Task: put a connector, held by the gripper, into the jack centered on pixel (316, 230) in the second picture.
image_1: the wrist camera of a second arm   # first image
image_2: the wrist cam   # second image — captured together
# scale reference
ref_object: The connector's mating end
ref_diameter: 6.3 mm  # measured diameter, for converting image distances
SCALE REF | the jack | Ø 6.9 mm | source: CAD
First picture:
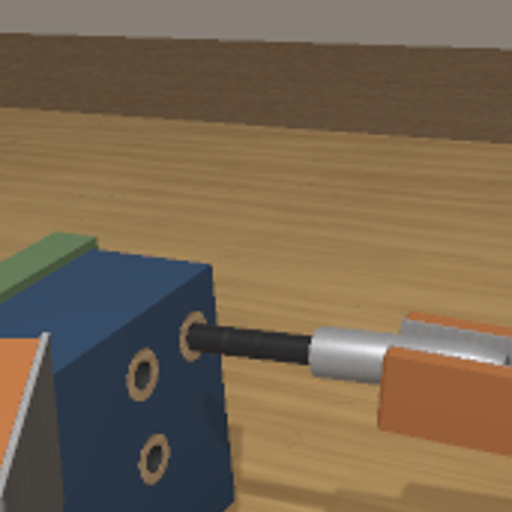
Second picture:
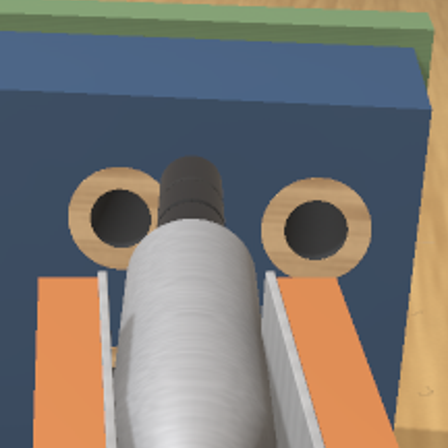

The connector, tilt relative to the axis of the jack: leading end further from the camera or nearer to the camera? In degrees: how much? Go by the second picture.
1° further
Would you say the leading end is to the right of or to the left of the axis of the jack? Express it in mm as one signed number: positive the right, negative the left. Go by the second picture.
-13.8
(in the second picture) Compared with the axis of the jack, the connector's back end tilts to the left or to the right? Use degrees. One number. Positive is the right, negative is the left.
5
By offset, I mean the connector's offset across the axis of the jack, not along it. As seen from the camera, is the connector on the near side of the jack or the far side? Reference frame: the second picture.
near
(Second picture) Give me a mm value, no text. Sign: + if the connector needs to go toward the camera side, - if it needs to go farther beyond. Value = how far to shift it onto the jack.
-5.8
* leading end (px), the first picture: (191, 337)
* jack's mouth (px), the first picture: (193, 336)
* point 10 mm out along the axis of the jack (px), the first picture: (230, 342)
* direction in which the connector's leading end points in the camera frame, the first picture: [-0.90, -0.14, 0.41]
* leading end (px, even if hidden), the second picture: (191, 183)
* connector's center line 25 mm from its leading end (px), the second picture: (190, 261)
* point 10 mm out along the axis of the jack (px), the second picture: (315, 259)
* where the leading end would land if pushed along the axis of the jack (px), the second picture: (197, 161)
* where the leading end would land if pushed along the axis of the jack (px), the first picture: (159, 331)
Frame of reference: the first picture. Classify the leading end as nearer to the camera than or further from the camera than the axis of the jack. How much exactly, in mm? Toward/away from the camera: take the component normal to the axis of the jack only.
15.0 mm nearer
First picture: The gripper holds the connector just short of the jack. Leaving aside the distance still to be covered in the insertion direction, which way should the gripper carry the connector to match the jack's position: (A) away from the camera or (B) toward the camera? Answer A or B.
A
